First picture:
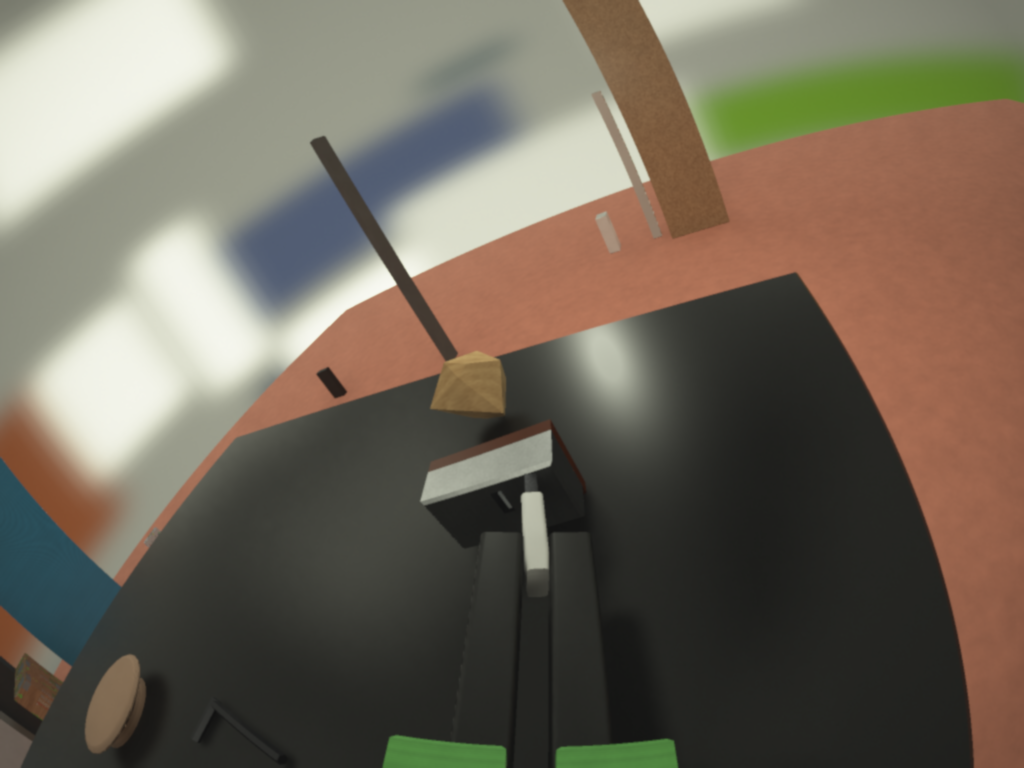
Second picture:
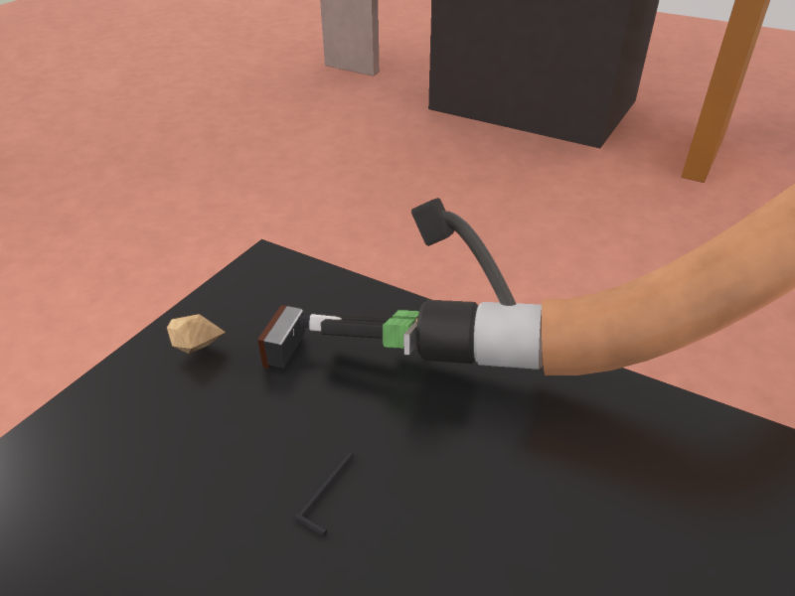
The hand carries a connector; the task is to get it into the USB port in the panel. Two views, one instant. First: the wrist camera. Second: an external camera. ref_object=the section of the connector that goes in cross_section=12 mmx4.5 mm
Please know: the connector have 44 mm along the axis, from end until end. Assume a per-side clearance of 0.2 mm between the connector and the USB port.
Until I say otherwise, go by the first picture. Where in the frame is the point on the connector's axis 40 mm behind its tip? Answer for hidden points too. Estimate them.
(537, 572)
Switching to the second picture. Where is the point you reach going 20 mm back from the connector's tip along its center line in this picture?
(318, 322)
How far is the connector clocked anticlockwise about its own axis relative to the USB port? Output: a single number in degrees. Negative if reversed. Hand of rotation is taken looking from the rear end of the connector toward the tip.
-24.7
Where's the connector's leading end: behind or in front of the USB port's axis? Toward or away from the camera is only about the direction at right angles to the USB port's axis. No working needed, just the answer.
Behind
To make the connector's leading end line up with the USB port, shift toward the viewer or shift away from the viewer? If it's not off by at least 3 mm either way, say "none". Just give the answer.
Toward
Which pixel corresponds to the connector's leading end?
(299, 321)
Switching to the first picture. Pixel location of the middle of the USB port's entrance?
(502, 502)
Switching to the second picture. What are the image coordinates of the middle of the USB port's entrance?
(294, 332)
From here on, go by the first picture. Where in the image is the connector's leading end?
(530, 485)
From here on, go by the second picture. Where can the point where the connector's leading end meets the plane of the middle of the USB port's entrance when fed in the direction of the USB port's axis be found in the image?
(299, 320)
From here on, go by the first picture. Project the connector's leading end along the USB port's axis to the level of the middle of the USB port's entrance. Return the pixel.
(530, 484)
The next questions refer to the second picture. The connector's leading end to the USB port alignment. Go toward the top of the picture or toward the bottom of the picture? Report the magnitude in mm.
Down, 13 mm
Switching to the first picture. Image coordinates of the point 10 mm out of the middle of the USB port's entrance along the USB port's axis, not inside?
(501, 522)
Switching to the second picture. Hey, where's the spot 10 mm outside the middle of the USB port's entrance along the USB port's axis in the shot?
(303, 334)
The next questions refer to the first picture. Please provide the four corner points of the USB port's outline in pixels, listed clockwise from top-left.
(489, 494), (501, 490), (515, 510), (504, 513)
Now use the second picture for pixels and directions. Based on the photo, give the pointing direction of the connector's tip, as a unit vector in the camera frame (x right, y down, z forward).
[-0.98, -0.09, 0.18]
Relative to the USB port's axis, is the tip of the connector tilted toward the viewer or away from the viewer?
Toward
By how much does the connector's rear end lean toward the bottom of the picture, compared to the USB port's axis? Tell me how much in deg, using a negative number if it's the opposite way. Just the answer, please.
-5.4
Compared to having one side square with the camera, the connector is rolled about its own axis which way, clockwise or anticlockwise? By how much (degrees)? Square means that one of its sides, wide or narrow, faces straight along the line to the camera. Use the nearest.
Hard to tell from this view: somewhere between 17.0° clockwise and 24.0° anticlockwise. I'd look again from closer, or from another side.
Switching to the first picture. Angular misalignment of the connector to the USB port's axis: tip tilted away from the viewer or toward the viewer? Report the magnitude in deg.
Away, 4.6°
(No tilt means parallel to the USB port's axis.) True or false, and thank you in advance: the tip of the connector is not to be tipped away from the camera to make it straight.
True
